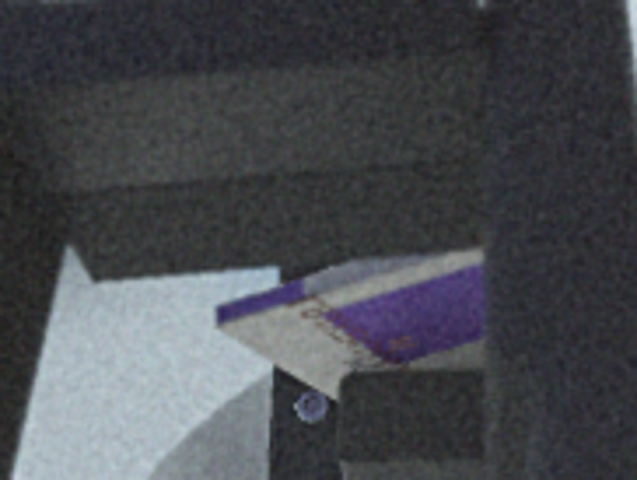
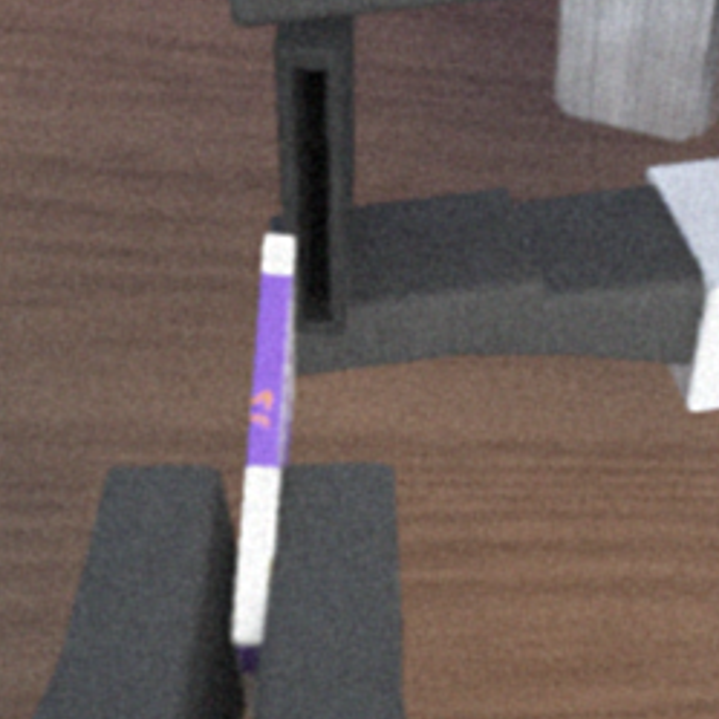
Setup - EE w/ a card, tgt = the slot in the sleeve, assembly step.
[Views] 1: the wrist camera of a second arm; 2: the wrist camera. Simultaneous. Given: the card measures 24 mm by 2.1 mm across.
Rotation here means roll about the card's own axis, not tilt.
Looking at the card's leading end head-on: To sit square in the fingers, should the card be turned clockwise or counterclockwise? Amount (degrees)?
Clockwise, 7.6°
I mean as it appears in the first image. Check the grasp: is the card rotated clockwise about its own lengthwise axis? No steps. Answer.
No
